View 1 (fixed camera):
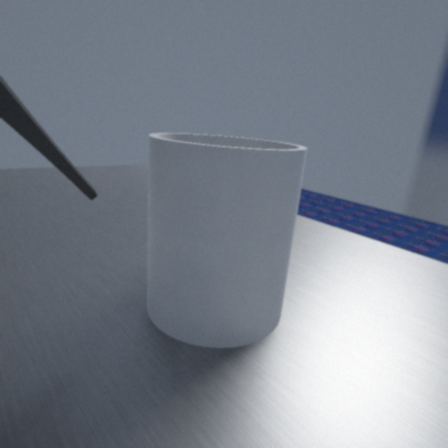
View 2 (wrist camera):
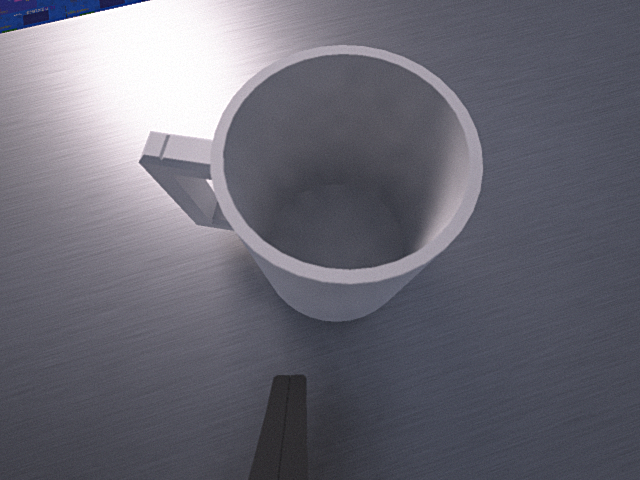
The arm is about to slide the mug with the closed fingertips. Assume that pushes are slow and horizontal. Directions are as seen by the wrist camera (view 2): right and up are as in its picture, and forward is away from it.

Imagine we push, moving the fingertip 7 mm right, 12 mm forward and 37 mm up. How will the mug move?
It slides along with almost no turn.
